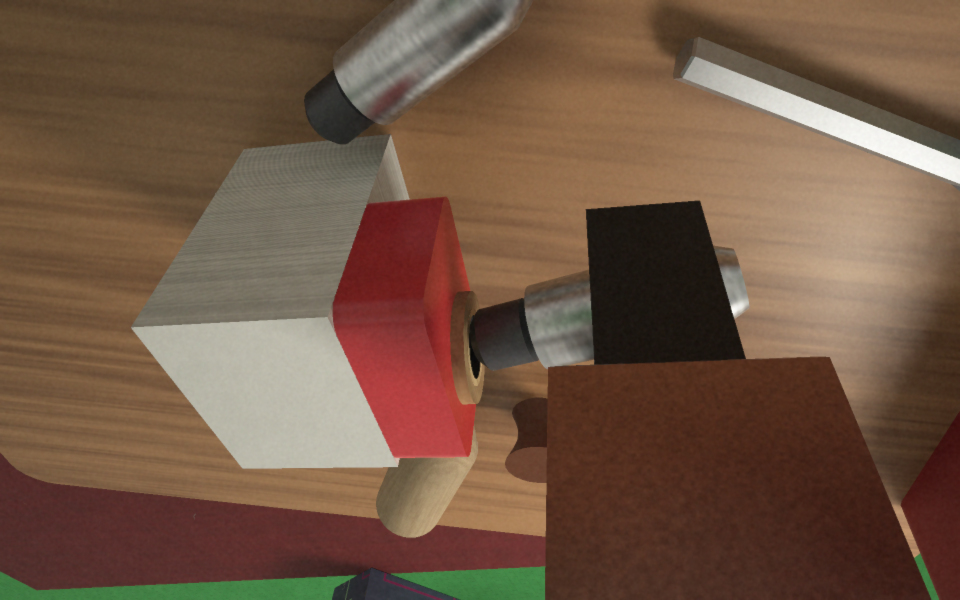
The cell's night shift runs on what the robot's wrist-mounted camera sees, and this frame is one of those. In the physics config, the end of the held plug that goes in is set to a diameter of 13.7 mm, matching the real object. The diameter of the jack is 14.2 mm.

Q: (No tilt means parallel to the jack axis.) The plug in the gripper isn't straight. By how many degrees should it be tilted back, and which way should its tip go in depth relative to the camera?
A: 10°, tip toward the camera
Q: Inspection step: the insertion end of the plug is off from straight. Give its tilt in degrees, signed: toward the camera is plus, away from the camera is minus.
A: -10°
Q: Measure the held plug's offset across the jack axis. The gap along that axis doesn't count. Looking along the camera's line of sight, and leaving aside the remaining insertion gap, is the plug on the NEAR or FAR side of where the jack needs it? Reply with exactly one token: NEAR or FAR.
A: NEAR
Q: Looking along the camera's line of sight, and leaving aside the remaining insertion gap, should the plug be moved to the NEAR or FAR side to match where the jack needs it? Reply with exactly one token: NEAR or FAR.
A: FAR
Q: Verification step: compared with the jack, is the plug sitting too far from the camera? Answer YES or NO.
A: NO
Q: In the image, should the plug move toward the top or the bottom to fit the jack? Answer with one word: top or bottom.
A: bottom
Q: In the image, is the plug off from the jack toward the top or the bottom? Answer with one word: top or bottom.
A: top
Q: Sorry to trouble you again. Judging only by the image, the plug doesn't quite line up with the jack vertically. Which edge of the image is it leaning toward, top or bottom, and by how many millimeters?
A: Top, 1.1 mm
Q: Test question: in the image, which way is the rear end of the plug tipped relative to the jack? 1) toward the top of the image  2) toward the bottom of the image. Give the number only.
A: 1
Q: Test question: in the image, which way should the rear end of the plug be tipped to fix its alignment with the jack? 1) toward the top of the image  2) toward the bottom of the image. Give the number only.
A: 2
